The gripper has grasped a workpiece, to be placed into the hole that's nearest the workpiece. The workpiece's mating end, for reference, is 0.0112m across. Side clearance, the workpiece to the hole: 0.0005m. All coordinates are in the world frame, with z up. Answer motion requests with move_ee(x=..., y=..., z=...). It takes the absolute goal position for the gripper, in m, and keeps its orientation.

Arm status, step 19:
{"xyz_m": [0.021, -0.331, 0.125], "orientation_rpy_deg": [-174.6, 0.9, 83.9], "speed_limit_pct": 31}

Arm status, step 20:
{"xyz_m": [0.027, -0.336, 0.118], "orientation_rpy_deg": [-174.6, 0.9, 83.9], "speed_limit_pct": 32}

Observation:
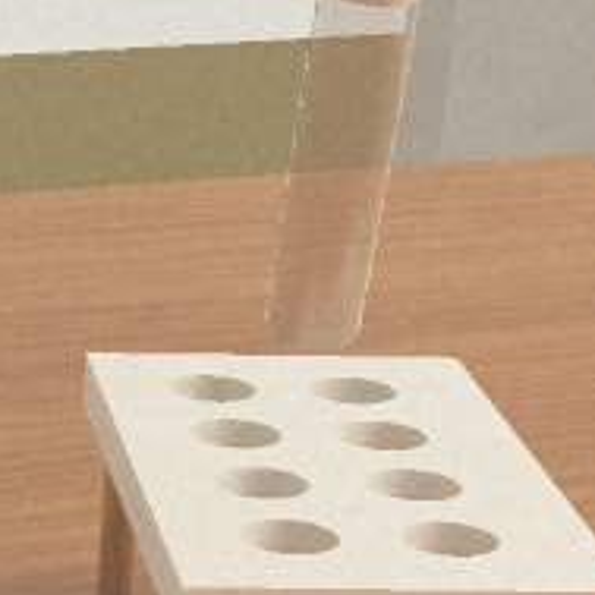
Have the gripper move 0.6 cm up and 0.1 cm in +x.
move_ee(x=0.028, y=-0.336, z=0.124)
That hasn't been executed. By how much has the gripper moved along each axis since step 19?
[0.006, -0.005, -0.007]
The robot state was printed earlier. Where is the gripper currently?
[0.027, -0.336, 0.118]
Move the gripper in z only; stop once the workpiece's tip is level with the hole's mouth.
move_ee(x=0.027, y=-0.336, z=0.092)
